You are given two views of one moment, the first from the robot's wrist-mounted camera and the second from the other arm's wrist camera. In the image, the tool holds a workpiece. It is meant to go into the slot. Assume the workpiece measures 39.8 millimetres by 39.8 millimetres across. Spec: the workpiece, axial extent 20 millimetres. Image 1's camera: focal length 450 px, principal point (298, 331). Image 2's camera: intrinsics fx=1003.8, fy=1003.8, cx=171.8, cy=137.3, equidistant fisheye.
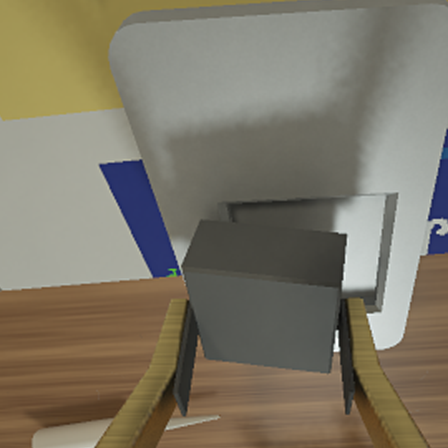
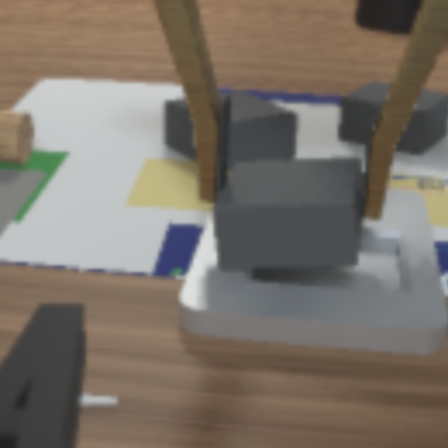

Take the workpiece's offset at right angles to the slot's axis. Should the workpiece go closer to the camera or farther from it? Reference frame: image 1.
Closer
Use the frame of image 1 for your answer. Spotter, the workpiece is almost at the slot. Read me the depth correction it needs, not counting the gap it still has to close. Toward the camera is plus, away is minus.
+1.6 mm
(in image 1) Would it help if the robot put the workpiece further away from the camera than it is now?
No
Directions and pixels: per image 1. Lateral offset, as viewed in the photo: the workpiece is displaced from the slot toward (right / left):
Left
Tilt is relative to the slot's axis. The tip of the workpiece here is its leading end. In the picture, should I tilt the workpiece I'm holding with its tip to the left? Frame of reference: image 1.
Yes
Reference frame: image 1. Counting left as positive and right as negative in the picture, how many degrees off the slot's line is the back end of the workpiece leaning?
9°
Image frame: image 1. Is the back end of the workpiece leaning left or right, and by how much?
Left, 9°
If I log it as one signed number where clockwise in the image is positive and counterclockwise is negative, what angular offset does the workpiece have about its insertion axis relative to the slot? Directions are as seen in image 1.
4°
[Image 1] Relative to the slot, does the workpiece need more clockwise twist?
No.
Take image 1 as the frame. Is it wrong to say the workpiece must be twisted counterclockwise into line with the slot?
No
